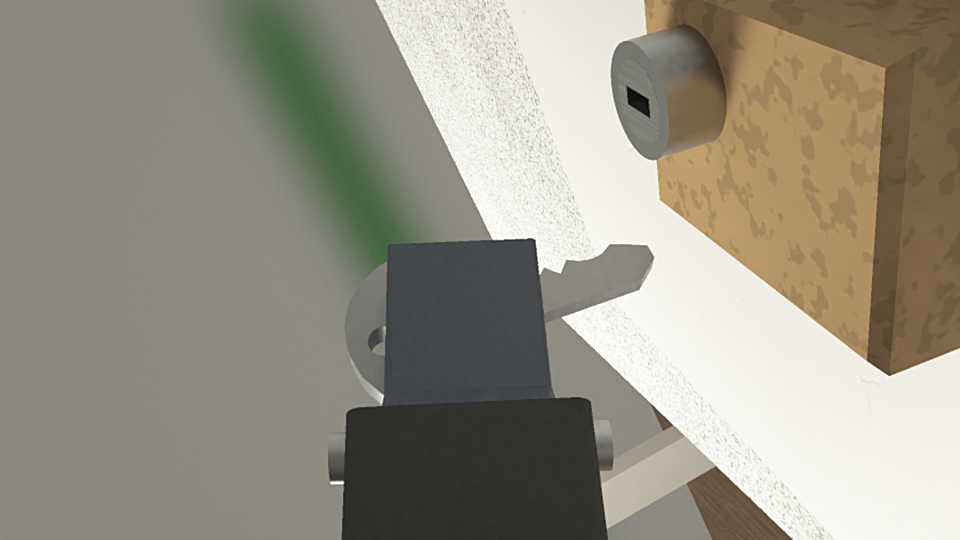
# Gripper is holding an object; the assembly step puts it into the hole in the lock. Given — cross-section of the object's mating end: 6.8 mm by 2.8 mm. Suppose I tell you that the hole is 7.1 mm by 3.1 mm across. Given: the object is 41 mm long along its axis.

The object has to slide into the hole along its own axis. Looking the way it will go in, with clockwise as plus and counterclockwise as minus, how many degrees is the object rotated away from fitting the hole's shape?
+27°
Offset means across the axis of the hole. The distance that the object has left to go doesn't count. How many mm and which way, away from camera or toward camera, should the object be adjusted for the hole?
13.6 mm away from the camera.
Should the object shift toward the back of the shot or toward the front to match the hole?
Toward the back
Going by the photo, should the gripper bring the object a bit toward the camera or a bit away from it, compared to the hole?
A bit away from the camera, 13.6 mm.
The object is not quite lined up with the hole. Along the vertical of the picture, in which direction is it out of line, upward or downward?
Downward
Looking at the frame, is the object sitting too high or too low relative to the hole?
Too low
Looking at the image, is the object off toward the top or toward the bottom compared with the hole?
It's off toward the bottom of the image.
